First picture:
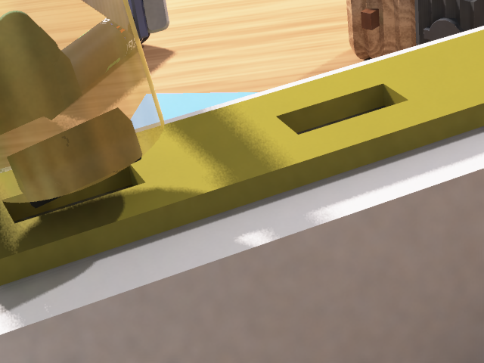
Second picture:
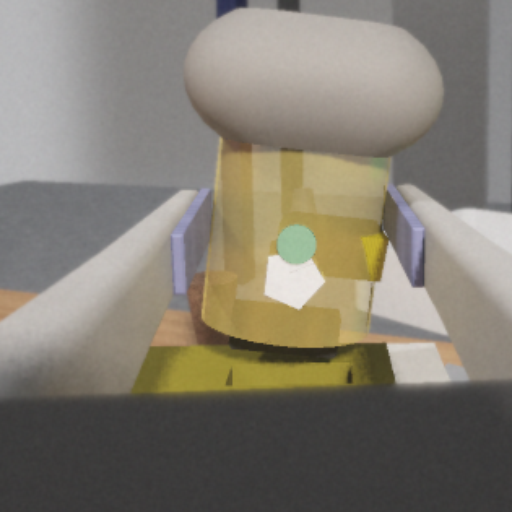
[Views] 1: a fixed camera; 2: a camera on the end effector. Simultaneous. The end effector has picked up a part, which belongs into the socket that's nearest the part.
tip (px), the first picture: (83,176)
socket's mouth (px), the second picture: (290,373)
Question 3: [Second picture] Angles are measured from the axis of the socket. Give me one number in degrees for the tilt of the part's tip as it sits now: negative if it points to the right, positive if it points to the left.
+8°
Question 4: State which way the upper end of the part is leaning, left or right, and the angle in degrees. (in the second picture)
Right, 8 degrees
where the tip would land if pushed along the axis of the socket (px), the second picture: (283,366)
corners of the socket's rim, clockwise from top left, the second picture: (231,364), (351,362), (353,383), (224,385)
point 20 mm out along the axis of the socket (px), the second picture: (288,292)
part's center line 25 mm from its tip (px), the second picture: (294,248)
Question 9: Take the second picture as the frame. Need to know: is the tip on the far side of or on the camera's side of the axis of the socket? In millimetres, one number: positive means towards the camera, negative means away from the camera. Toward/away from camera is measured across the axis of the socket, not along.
-3.9
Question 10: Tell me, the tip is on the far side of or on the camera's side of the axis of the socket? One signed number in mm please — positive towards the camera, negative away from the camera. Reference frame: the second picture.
-3.9
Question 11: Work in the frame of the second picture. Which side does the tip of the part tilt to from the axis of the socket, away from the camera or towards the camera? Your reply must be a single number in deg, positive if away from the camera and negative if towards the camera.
-1
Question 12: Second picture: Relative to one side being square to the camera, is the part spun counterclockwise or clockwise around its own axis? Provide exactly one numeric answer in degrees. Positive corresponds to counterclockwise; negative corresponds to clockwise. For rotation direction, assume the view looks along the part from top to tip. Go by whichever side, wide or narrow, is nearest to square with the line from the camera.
1
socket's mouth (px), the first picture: (73,191)
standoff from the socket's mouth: 4.9 mm
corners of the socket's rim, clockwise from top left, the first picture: (1,200), (128,161), (145,182), (14,223)
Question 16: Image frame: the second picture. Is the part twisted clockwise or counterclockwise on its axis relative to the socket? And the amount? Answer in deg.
2 degrees counterclockwise
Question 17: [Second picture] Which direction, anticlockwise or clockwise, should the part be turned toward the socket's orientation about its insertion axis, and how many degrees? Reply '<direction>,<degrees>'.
clockwise,2
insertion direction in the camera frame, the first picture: [0.11, 0.86, 0.49]
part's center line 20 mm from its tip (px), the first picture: (54,97)
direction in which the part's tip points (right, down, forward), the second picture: [-0.12, 0.99, 0.08]
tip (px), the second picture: (282,347)
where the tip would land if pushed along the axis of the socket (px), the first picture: (87,195)
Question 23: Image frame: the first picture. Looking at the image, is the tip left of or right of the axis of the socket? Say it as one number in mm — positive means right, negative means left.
2.7
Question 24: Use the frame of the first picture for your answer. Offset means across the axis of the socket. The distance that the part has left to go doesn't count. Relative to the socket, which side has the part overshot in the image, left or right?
Right
